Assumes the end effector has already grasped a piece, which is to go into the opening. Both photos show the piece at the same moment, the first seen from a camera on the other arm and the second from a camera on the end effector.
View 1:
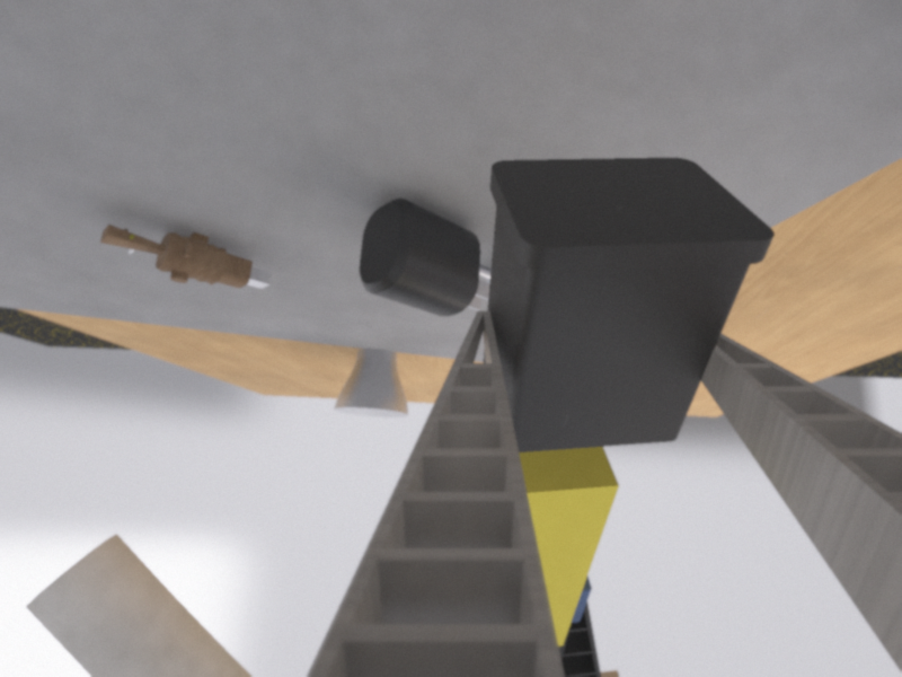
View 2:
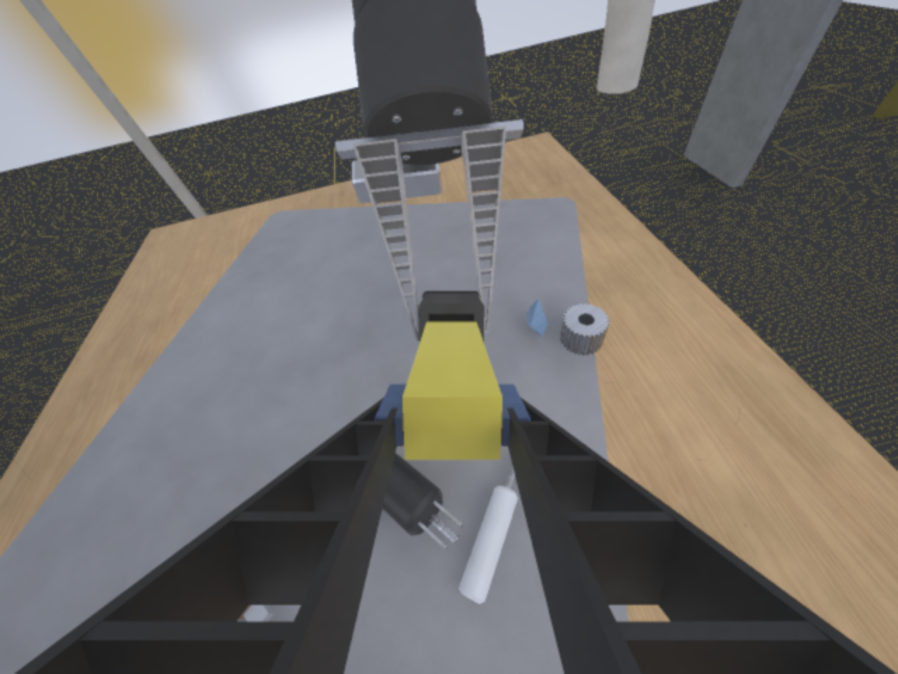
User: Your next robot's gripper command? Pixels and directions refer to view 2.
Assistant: It's lined up and straight, so push it straight in.
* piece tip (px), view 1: (558, 459)
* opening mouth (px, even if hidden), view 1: (573, 395)
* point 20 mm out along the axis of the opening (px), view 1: (560, 453)
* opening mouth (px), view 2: (451, 329)
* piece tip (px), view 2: (451, 339)
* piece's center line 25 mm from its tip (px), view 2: (451, 354)
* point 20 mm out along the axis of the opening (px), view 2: (451, 338)
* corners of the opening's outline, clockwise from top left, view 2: (428, 313), (474, 313), (473, 345), (429, 345)
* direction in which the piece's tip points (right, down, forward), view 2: [0.00, -0.26, 0.97]
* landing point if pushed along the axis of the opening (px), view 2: (451, 329)
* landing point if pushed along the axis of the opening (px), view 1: (573, 395)

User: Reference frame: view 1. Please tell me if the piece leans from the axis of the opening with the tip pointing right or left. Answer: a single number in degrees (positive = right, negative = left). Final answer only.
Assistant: 0
